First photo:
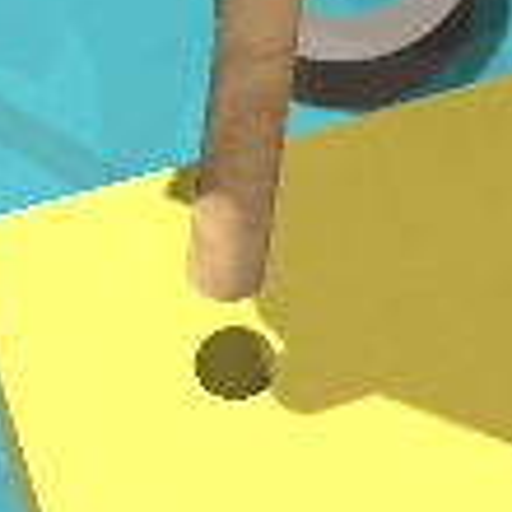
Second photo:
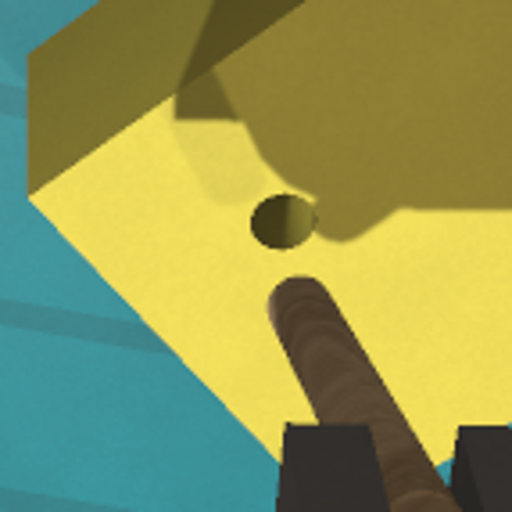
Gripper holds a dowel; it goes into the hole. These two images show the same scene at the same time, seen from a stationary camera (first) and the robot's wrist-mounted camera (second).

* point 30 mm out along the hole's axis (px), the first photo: (218, 201)
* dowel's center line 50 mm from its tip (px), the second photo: (394, 482)
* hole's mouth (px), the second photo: (283, 222)
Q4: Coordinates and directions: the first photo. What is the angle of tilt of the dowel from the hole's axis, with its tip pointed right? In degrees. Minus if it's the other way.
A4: -9
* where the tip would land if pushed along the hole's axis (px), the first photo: (233, 362)
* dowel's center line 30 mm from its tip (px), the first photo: (258, 21)
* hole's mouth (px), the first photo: (235, 363)
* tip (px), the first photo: (224, 276)
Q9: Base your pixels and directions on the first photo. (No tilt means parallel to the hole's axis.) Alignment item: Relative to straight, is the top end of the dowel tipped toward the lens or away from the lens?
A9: The top end is tipped 15° away from the lens.
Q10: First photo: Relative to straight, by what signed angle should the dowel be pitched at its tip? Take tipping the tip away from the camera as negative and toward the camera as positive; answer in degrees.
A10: -15°
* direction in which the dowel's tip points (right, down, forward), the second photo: [0.01, -0.24, 0.97]
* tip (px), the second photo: (299, 306)
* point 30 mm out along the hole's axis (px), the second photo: (316, 383)
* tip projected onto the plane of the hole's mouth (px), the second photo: (281, 222)
